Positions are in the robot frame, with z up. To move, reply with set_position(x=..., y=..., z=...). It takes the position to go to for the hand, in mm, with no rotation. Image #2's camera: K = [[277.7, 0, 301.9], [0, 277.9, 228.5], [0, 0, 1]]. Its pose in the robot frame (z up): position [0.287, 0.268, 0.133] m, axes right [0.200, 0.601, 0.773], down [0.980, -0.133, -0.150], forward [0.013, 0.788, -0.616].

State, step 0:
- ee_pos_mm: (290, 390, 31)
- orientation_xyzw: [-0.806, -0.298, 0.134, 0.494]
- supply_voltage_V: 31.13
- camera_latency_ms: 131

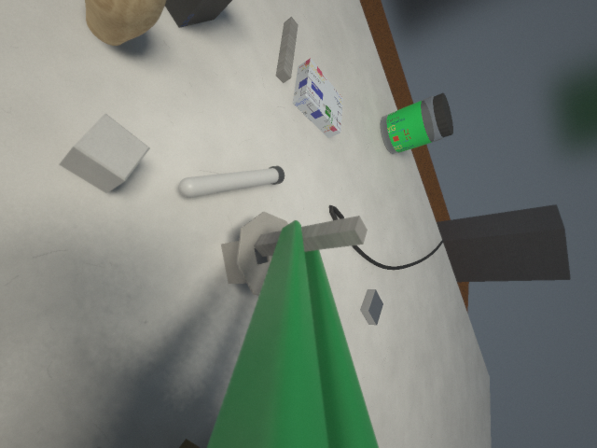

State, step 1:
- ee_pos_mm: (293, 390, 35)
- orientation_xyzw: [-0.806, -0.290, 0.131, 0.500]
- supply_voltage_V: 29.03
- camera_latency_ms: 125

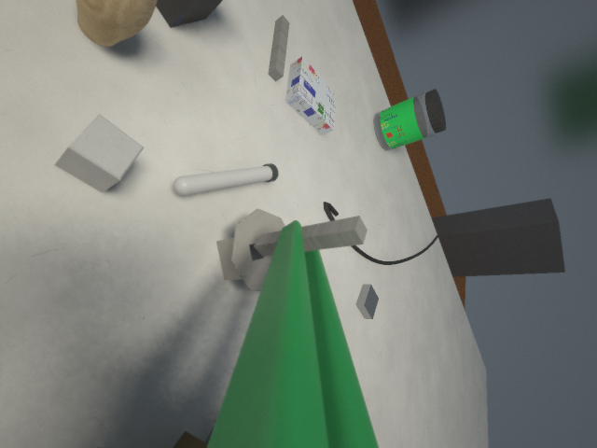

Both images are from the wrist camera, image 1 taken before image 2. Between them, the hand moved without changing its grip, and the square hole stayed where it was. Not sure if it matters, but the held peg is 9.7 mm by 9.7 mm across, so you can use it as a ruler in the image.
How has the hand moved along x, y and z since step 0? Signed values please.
(3, 0, 4)
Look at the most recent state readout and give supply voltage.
29.03 V
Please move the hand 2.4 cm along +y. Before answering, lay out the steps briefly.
Now at (293, 390, 35)
Move by (0, 24, 0)
x: 293 + 0 = 293
y: 390 + 24 = 414
z: 35 + 0 = 35
Final answer: set_position(x=293, y=414, z=35)
